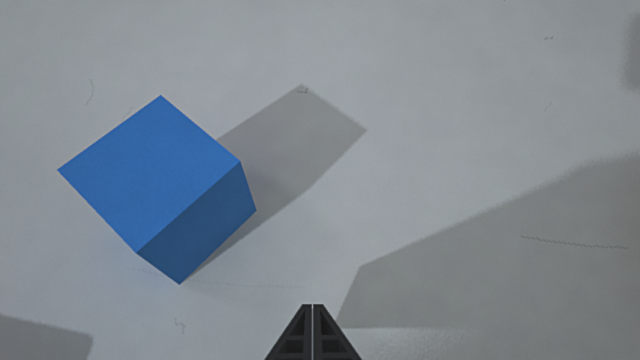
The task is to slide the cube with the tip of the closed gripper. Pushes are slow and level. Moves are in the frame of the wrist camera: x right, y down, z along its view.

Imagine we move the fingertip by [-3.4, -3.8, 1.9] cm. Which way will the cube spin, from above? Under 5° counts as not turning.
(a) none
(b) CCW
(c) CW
b

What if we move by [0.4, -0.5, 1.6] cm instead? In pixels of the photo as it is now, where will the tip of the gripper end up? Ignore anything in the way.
[325, 292]

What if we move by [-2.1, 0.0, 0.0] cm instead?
[239, 327]
